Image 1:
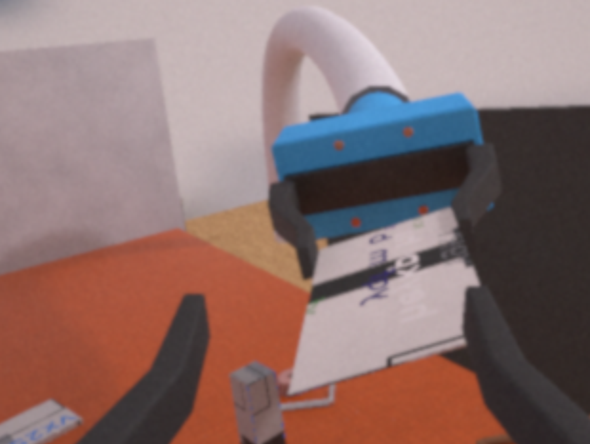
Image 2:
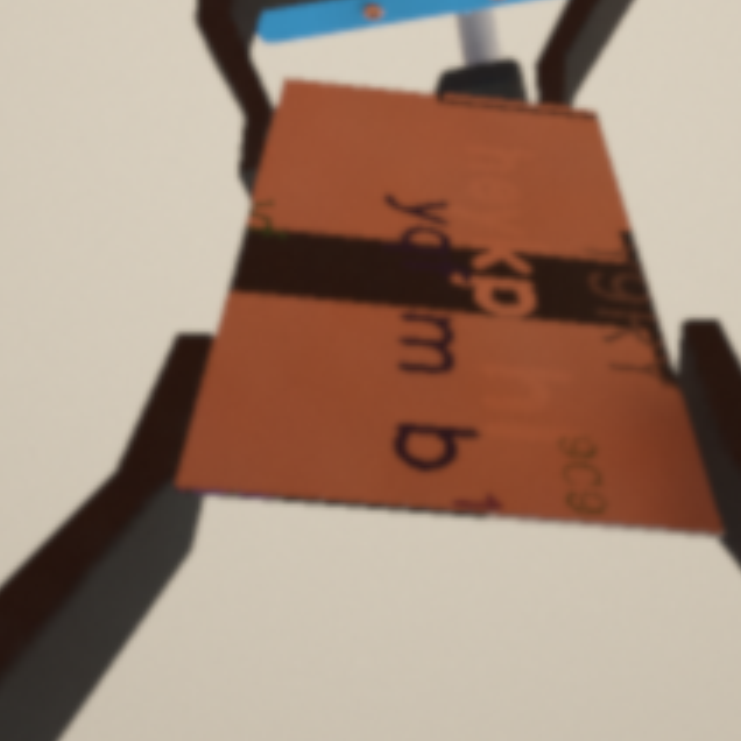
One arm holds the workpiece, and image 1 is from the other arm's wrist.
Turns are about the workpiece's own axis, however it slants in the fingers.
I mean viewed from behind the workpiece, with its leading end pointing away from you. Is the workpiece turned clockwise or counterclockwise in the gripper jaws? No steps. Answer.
clockwise
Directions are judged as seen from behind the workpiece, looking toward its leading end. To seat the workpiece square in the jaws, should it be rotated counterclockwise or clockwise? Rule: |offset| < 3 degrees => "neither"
counterclockwise
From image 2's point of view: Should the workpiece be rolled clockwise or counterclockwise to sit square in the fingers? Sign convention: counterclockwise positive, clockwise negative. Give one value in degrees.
8.5
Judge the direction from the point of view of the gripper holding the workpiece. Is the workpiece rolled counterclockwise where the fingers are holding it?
no
